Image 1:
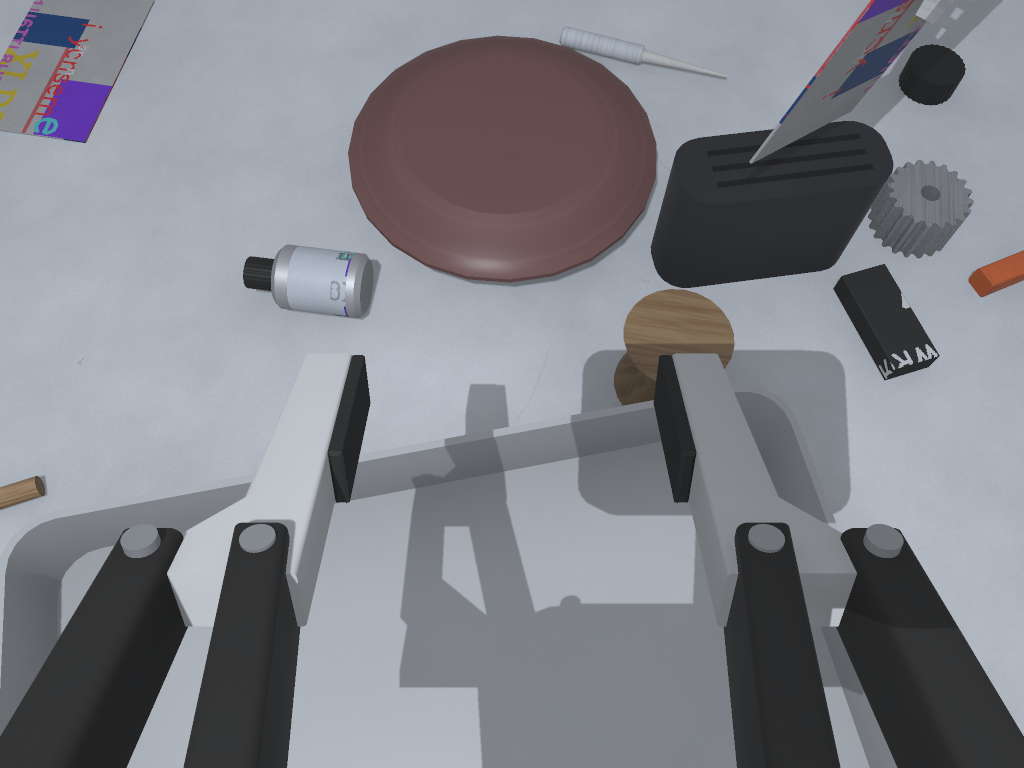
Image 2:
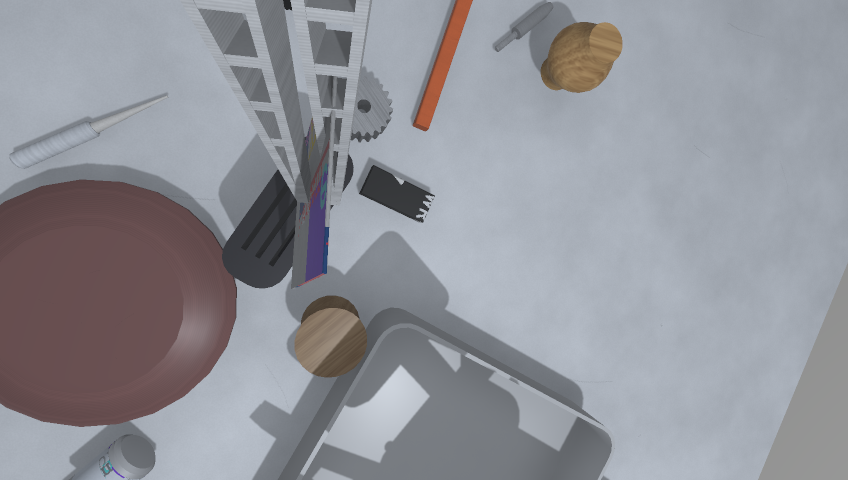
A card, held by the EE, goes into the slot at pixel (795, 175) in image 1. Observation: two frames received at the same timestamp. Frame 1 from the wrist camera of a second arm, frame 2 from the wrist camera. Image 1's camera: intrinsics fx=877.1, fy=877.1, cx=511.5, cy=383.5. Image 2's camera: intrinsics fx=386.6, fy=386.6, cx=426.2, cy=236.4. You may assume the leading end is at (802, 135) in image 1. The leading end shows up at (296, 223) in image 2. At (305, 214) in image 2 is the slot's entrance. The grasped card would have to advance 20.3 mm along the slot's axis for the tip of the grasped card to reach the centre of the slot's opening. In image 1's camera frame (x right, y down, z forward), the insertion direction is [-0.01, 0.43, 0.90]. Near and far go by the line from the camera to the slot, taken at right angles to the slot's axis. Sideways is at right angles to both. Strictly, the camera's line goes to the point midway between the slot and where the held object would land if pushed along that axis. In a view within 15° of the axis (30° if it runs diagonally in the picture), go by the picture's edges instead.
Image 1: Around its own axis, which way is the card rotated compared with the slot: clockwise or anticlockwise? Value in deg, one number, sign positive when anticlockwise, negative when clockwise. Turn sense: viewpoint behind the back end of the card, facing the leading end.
+29
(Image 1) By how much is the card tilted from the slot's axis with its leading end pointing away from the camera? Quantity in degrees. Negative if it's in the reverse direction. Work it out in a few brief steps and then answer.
If it were straight, the card would be seen about 45° from end-on
It's seen about 54° from end-on
Its back end leans 54 - 45 = 9° further from the camera, so its leading end points nearer to the camera
So: -9
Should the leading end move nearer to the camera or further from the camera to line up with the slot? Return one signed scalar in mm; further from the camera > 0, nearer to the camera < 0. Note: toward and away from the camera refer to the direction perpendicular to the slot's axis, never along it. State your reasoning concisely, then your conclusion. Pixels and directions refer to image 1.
Leading end at (802, 135), slot at (795, 175)
Gap along the axis ≈ 20.3 mm
Pushed straight in, it lands at (784, 176)
Its miss has a component of 4.8 px nearer to the camera
Scale that way ≈ 2.27 px/mm
Offset = 4.8 / 2.27 = 2.1 mm
So: +2.1
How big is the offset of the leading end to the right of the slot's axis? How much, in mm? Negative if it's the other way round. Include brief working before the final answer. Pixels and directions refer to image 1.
Leading end at (802, 135), slot at (795, 175)
Gap along the axis ≈ 20.3 mm
Pushed straight in, it lands at (784, 176)
Its miss has a component of 10.3 px to the left
Scale that way ≈ 2.96 px/mm
Offset = 10.3 / 2.96 = 3.5 mm
So: -3.5
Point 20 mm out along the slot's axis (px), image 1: (814, 135)
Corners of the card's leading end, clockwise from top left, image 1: (751, 160), (846, 111), (848, 113), (753, 162)
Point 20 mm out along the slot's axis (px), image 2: (303, 215)
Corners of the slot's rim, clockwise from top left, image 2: (336, 164), (341, 167), (273, 266), (268, 264)
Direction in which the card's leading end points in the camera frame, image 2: [-0.39, 0.16, 0.91]
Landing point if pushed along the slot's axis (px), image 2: (299, 221)
